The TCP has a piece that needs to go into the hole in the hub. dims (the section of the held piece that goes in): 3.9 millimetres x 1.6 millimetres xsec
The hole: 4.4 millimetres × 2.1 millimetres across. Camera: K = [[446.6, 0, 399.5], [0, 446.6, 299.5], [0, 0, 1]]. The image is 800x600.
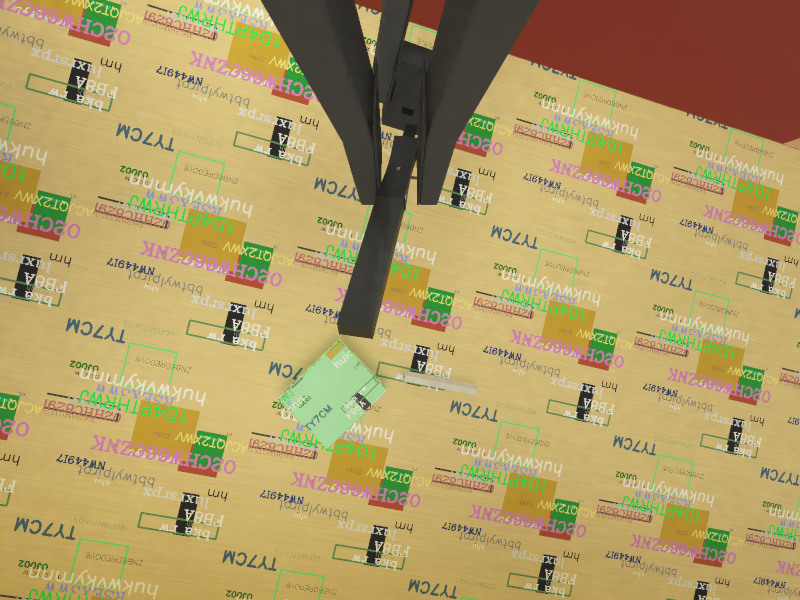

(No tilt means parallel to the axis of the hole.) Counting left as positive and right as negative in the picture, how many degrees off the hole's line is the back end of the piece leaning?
10°

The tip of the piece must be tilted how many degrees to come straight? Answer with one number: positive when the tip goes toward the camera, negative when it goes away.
-5°

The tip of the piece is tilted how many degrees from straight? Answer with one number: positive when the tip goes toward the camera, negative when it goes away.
+5°

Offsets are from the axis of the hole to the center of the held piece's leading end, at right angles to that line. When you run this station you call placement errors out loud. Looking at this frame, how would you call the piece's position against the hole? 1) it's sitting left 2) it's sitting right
2

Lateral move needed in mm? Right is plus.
-1.2 mm

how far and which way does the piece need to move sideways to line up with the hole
1.2 mm left

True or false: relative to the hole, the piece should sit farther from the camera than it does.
False

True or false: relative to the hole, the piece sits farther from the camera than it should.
True

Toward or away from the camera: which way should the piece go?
Toward the camera

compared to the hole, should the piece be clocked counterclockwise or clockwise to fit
clockwise

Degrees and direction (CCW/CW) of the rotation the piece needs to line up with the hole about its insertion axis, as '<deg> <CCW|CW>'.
17 CW
